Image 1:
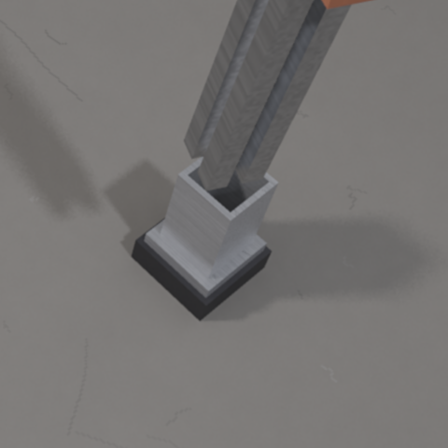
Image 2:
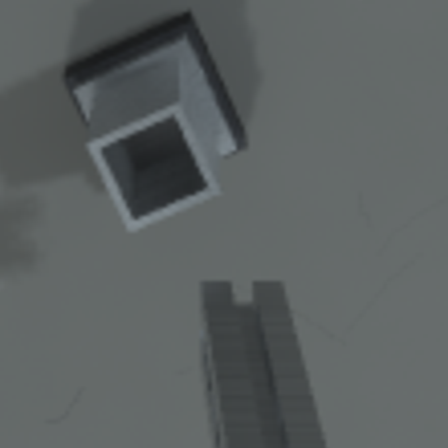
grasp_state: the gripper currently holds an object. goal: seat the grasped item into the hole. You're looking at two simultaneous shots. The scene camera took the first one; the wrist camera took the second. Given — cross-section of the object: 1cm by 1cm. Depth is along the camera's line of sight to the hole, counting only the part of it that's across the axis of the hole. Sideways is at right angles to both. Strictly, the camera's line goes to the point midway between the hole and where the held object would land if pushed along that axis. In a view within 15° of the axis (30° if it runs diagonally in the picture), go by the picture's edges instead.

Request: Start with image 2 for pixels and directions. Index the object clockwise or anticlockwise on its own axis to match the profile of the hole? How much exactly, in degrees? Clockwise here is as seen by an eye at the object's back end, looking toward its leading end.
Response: Anticlockwise, 25°

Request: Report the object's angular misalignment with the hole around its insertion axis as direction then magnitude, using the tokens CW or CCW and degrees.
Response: CW 25

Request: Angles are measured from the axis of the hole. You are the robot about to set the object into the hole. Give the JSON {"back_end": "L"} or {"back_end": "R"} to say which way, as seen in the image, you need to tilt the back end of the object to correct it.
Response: {"back_end": "L"}

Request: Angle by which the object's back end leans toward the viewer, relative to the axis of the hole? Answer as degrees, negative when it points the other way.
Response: 1

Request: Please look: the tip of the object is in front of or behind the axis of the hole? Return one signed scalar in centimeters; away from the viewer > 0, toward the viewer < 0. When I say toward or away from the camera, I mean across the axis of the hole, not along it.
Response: 1.1

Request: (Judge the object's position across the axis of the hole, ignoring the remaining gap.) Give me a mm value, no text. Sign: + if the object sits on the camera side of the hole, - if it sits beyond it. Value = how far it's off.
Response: -11
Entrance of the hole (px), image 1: (228, 178)
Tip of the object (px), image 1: (222, 159)
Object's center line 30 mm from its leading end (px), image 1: (275, 40)
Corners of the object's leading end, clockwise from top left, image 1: (183, 140), (239, 129), (262, 179), (205, 191)
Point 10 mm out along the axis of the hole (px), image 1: (240, 146)
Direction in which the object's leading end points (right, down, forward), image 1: [-0.09, 0.53, 0.85]
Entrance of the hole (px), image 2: (154, 168)
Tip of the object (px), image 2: (240, 319)
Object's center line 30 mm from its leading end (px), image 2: (261, 421)
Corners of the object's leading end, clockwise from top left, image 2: (200, 281), (282, 281), (279, 357), (199, 357)
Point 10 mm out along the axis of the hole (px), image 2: (153, 194)
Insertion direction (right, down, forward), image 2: [0.00, -0.49, 0.87]
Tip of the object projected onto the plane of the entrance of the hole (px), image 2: (235, 249)
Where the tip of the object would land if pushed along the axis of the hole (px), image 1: (195, 238)

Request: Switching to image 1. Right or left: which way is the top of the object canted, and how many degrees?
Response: Right, 3 degrees

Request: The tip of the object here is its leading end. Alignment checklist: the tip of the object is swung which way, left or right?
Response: left
